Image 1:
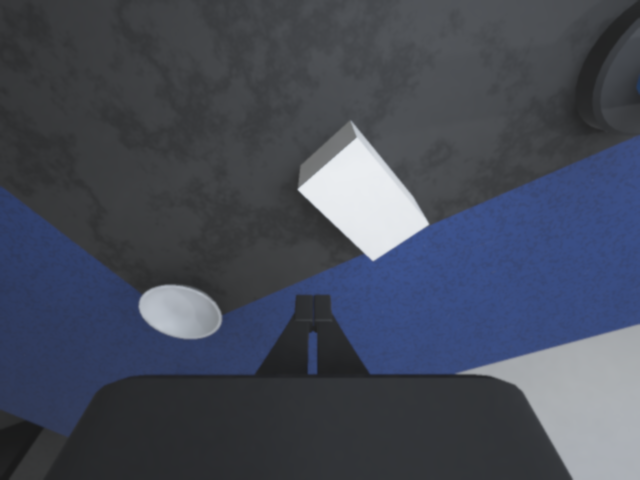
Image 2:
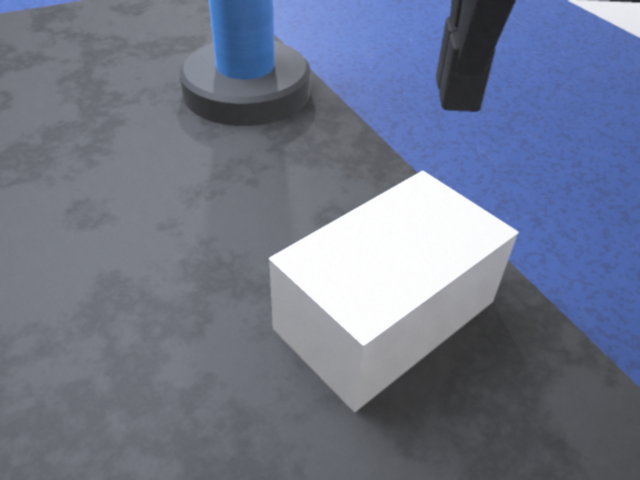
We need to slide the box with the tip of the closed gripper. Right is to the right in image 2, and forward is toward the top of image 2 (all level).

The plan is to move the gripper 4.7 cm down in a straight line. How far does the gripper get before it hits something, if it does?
All the way
